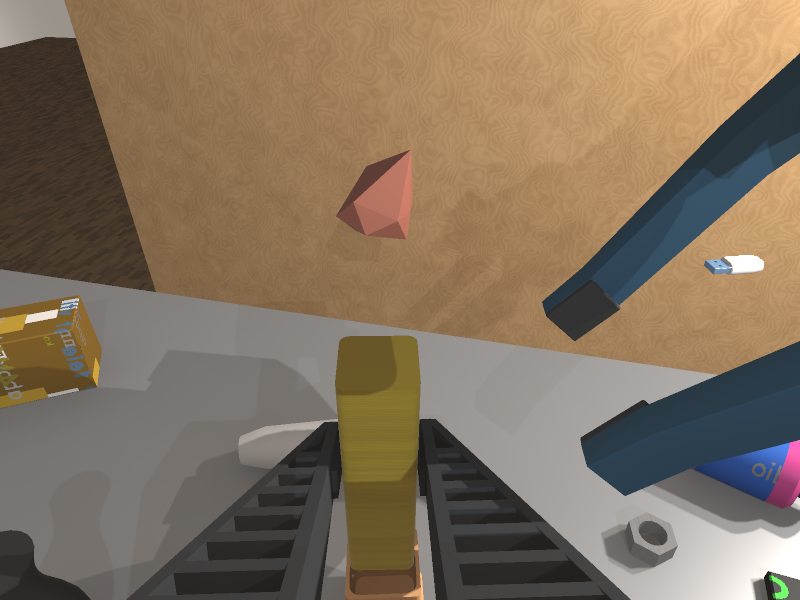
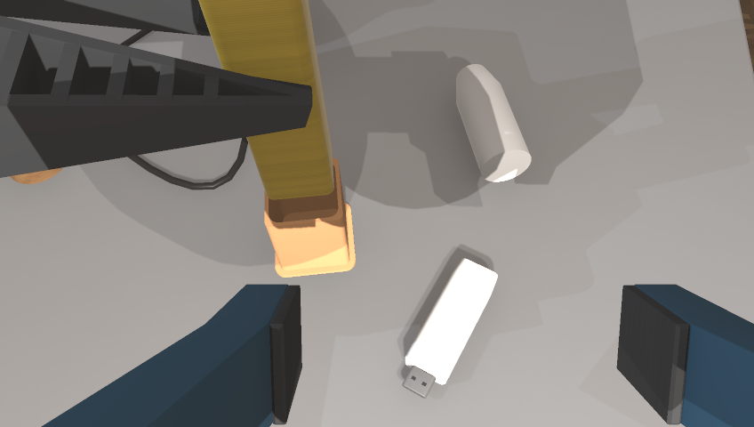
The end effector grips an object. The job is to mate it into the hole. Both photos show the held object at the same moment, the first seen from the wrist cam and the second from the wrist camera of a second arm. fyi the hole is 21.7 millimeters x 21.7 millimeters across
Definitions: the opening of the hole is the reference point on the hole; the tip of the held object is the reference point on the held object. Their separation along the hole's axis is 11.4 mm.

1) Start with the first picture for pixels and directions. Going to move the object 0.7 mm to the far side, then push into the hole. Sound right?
No. That move goes the wrong way. Move the object 0.7 mm to the near side. Then push it straight in.
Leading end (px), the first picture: (381, 539)
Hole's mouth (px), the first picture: (382, 561)
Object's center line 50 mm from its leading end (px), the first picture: (379, 433)
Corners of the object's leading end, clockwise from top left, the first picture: (352, 512), (411, 511), (414, 569), (349, 570)
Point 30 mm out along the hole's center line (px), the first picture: (379, 506)
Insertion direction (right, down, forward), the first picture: [0.01, 0.82, 0.57]
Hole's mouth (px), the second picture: (302, 191)
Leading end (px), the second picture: (299, 169)
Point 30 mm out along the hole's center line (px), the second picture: (287, 129)
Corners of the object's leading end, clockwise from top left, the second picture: (266, 146), (331, 140), (334, 194), (266, 200)
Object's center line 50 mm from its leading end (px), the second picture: (268, 43)
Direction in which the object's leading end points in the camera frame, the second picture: [0.03, 0.52, 0.85]
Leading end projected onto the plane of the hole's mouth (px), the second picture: (304, 190)
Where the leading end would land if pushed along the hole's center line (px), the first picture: (382, 559)
